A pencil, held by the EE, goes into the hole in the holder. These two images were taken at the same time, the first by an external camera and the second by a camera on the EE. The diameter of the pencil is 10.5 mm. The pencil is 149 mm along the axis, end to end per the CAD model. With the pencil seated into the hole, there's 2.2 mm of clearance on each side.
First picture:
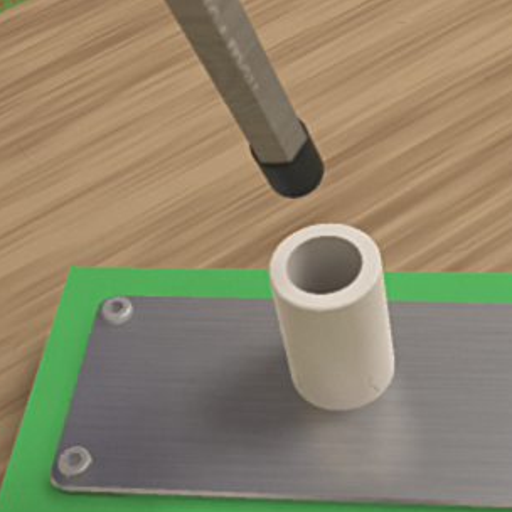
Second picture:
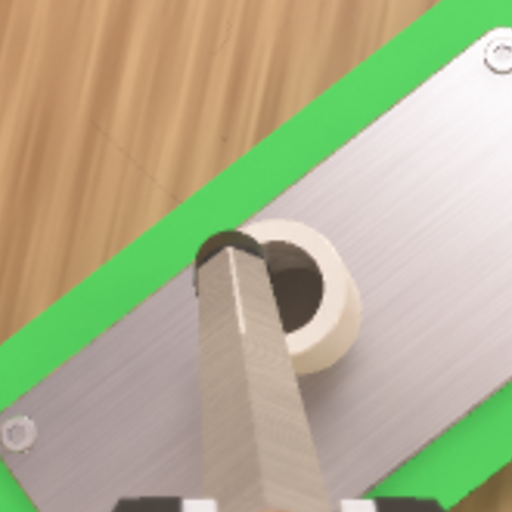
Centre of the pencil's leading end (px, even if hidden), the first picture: [296, 174]
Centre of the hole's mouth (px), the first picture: [324, 264]
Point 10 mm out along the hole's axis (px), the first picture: [317, 229]
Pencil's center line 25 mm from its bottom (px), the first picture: [262, 111]
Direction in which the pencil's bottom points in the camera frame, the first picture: [0.17, 0.37, 0.91]
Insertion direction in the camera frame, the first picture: [0.09, 0.66, 0.75]
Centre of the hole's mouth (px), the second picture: [276, 287]
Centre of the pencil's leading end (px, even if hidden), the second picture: [230, 265]
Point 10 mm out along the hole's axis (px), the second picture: [268, 279]
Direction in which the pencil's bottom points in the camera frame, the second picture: [0.00, -0.09, 1.00]
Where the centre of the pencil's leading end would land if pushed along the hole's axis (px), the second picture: [250, 284]
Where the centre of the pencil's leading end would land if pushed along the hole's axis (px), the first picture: [311, 252]

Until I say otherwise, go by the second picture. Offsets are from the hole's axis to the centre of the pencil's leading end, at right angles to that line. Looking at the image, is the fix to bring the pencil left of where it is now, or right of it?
The fix is to bring it right.

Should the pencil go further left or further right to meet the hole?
right

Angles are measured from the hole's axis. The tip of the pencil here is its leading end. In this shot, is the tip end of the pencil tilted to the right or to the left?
It's tilted to the left.

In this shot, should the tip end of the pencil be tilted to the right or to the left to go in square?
It should be tilted to the right.

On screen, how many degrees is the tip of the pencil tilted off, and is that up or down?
17°, up

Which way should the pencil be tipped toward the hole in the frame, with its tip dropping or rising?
dropping
